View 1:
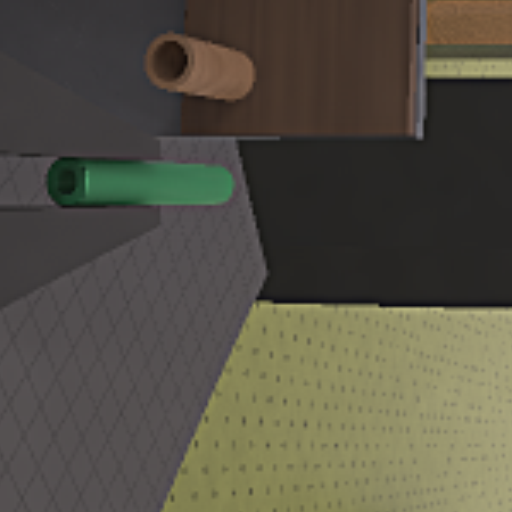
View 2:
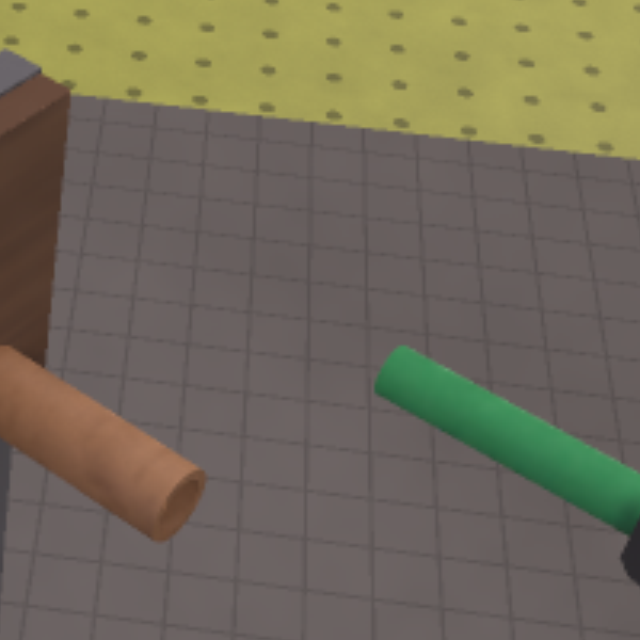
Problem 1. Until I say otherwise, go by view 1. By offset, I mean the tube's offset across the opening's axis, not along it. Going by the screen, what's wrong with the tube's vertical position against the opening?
It's low
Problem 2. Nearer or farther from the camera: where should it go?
farther
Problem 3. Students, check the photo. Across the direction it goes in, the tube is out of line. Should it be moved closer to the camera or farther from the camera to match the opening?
Farther
